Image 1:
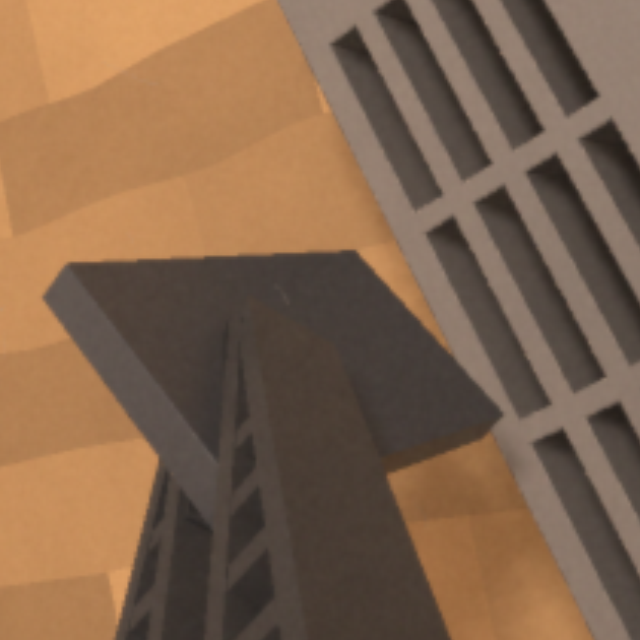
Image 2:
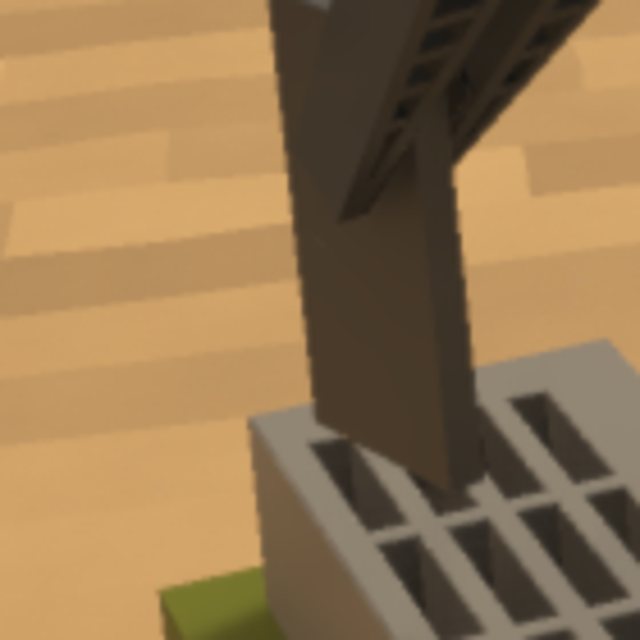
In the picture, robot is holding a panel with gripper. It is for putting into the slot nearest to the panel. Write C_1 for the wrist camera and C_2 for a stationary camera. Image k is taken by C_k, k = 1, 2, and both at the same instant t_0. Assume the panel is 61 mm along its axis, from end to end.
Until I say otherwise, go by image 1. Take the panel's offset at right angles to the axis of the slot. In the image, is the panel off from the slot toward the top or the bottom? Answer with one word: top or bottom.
bottom
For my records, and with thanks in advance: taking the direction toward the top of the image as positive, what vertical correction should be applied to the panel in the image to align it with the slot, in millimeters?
+2.0 mm
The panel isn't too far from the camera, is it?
Yes, it is.
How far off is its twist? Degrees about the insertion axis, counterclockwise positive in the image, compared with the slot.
+17
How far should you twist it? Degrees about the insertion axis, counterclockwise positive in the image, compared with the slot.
-17
